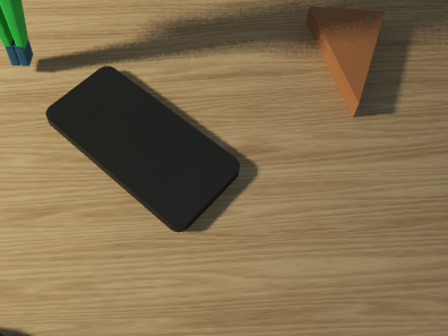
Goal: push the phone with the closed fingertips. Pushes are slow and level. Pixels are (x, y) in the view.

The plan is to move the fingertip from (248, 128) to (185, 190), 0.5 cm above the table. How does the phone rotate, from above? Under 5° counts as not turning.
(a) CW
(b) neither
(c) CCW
a
